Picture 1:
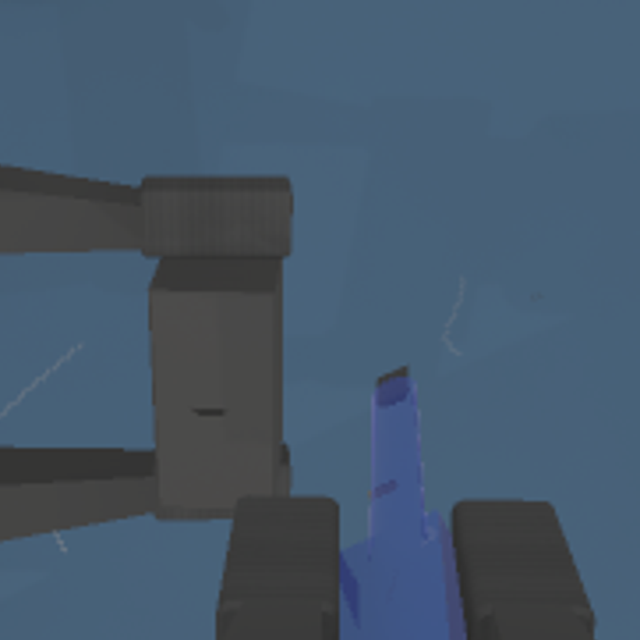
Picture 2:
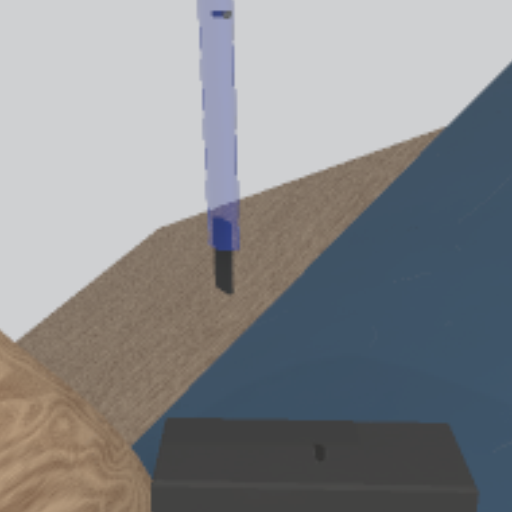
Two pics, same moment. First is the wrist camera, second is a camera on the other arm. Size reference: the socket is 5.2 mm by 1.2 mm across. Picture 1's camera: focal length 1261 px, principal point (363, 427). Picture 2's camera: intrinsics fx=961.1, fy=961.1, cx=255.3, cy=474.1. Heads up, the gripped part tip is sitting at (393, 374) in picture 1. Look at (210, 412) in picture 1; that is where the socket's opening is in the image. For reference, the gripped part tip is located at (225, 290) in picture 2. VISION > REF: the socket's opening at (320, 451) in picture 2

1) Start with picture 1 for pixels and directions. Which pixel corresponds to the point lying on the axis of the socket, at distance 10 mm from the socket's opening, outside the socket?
(203, 446)

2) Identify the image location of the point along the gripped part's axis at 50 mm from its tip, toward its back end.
(399, 578)

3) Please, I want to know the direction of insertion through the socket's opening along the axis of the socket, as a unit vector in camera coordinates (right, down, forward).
[-0.02, -0.44, 0.90]

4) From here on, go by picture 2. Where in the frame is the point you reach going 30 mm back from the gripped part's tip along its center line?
(215, 23)

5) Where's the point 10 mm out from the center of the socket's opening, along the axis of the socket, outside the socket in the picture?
(325, 362)

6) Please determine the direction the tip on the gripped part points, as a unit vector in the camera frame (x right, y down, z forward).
[0.02, 0.88, 0.48]

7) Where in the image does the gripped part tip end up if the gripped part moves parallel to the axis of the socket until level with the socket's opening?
(225, 369)

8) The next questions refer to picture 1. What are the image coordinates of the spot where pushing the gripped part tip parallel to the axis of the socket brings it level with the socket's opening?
(390, 342)

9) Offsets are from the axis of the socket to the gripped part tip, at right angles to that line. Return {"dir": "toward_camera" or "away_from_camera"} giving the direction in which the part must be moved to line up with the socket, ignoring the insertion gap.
{"dir": "away_from_camera"}

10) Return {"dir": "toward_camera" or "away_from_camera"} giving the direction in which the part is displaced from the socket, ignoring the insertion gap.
{"dir": "toward_camera"}

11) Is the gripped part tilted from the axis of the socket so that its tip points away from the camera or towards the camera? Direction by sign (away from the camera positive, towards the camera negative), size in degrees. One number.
2

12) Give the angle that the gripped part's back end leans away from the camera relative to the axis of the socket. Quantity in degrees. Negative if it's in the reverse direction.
-2

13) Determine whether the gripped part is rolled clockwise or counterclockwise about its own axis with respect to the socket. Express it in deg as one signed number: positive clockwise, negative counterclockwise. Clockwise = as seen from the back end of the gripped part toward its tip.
-28

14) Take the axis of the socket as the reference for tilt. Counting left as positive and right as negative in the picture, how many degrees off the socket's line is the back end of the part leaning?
2°

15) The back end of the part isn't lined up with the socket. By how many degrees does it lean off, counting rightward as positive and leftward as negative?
-2°

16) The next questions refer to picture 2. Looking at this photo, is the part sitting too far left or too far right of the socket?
It's sitting too far left.

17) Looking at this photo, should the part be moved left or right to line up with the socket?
It should be moved right.

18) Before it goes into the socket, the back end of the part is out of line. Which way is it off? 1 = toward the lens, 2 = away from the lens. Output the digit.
1

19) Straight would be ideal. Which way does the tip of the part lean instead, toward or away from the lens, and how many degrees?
Away from the lens, 2°
